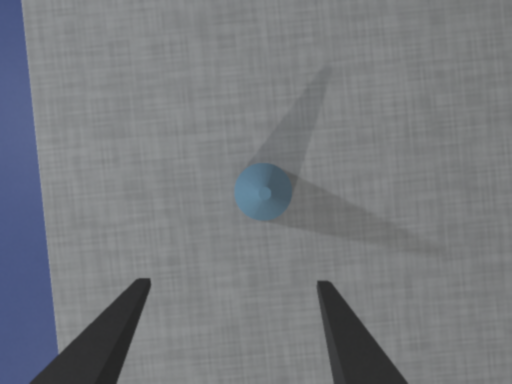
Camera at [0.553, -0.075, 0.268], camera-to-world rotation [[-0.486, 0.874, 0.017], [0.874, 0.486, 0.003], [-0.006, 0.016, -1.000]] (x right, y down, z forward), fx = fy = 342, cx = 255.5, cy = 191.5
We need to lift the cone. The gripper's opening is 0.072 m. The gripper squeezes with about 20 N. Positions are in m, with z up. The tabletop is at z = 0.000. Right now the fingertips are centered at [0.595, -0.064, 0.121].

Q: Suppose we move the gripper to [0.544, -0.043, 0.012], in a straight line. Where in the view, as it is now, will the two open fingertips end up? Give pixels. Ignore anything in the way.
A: [253, 195] and [349, 196]

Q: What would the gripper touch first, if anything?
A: The cone

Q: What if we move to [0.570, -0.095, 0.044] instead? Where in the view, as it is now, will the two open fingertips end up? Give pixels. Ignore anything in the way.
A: [164, 193] and [273, 194]

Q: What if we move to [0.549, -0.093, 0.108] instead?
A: [151, 156] and [305, 158]

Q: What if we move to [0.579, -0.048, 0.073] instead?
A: [214, 247] and [340, 249]

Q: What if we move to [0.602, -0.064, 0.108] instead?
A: [152, 286] and [304, 288]

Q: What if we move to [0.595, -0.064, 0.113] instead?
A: [155, 275] and [312, 278]

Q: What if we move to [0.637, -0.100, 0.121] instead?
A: [31, 324] and [196, 327]

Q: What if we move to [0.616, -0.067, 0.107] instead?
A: [133, 307] and [284, 309]
